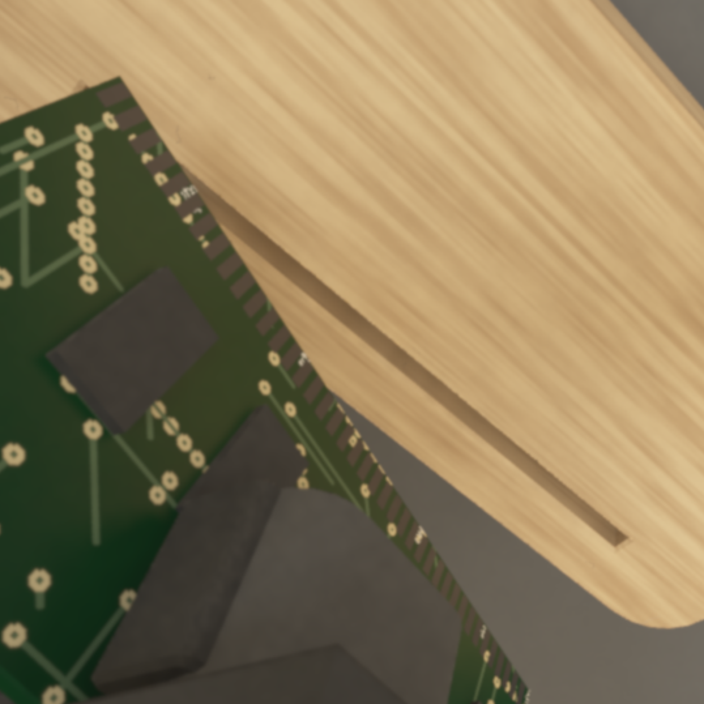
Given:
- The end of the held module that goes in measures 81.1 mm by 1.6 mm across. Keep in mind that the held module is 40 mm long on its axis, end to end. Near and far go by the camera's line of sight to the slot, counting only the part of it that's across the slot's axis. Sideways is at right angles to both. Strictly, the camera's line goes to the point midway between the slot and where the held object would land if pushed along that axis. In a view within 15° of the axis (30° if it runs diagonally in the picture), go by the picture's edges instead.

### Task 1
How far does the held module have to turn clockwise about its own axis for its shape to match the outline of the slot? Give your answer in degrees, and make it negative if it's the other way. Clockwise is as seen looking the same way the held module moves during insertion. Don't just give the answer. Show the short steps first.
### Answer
Across its leading end, its midline runs from (128, 99) to (518, 682)
Matched to the slot, that would run from (16, 186) to (617, 644)
So it's rolled about 22° clockwise
=> -22
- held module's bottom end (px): (363, 451)
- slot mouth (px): (388, 352)
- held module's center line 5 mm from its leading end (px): (346, 481)
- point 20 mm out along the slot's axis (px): (323, 453)
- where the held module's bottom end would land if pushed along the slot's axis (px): (412, 366)
